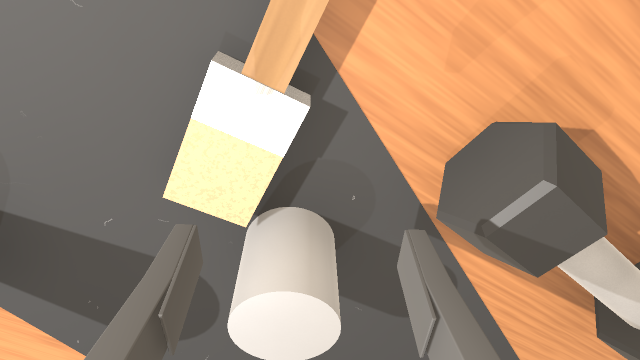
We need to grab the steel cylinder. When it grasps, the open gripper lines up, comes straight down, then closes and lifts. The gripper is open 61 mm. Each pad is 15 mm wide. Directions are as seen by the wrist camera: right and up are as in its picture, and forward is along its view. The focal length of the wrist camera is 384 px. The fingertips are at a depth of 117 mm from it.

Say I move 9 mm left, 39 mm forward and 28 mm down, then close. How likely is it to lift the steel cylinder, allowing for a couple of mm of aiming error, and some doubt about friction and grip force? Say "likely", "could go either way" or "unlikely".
could go either way
